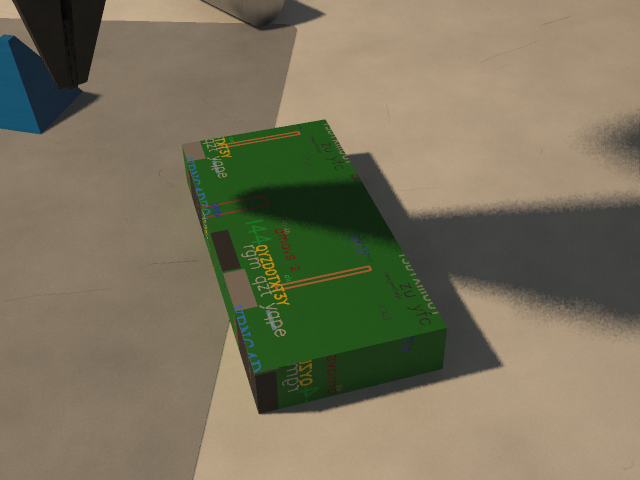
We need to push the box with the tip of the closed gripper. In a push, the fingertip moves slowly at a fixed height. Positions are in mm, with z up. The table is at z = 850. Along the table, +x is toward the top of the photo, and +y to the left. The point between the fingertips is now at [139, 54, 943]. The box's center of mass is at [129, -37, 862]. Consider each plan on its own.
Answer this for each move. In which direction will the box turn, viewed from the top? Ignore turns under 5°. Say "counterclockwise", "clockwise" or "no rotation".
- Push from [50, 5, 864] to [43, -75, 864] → counterclockwise
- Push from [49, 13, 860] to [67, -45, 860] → counterclockwise
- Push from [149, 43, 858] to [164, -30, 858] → clockwise
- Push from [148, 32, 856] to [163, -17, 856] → clockwise
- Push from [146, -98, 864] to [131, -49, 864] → no rotation
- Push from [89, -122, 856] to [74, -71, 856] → clockwise
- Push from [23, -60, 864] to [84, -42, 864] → no rotation
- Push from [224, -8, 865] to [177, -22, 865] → no rotation
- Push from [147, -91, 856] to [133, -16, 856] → counterclockwise
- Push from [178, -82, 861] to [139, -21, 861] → counterclockwise
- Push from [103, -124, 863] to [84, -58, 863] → clockwise
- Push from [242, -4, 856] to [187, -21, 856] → no rotation
